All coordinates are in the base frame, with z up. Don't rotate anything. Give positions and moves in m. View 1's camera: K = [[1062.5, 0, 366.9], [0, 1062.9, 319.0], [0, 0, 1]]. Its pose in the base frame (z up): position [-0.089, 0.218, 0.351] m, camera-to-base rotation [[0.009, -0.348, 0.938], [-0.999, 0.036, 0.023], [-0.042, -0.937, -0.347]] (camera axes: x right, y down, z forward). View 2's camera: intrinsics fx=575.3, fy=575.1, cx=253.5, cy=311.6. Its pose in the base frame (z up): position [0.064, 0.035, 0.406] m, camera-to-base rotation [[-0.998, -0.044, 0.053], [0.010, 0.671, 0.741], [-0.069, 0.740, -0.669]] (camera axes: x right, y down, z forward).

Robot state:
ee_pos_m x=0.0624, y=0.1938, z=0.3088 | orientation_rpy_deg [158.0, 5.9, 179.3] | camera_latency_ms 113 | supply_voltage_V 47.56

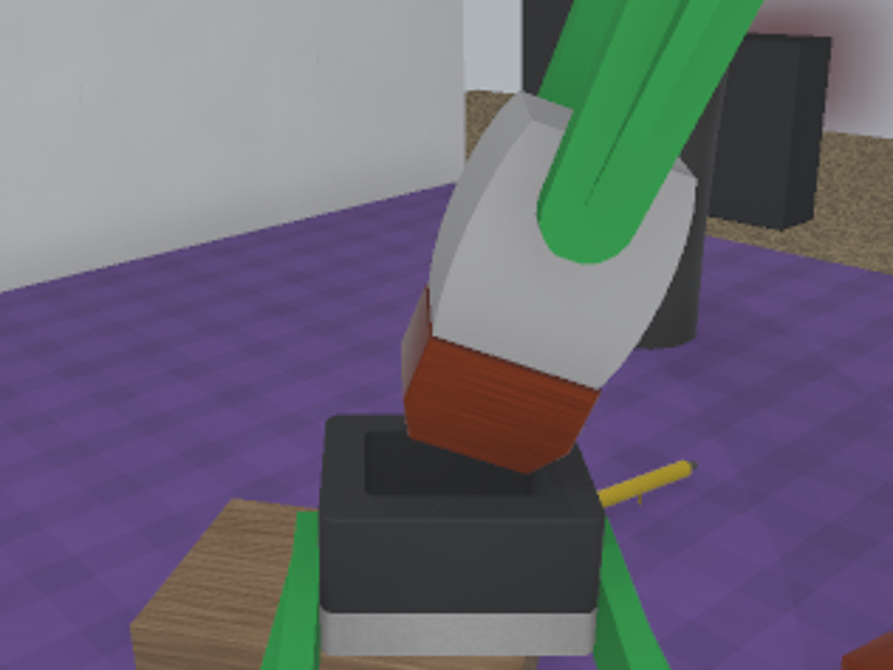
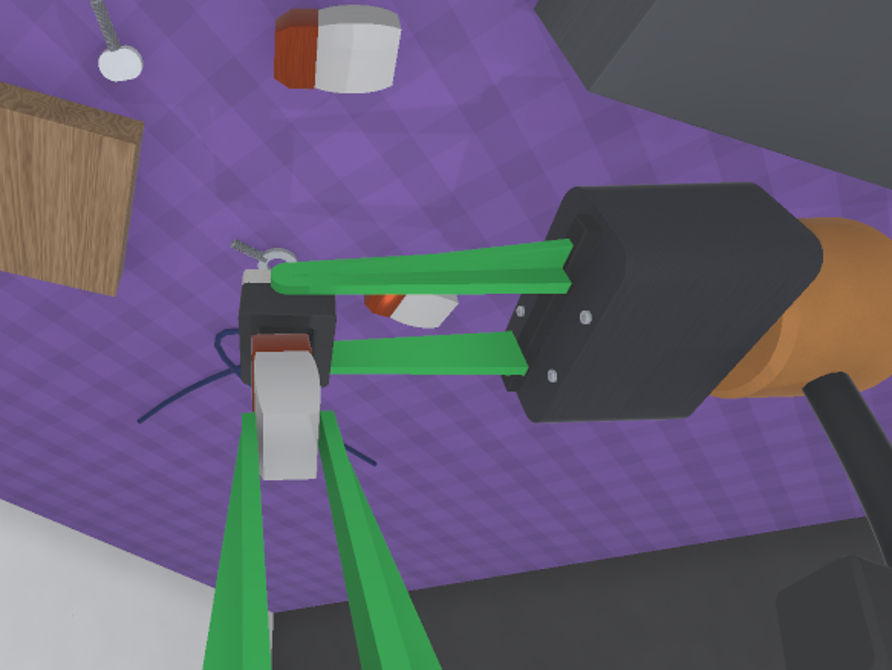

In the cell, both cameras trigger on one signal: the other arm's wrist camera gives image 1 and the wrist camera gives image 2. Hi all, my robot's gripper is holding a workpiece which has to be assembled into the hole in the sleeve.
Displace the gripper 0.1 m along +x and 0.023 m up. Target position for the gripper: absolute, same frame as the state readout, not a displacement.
x=0.1624, y=0.1938, z=0.3318
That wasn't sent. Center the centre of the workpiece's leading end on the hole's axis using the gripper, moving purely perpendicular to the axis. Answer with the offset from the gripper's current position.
x=-0.0029, y=0.0020, z=0.0001
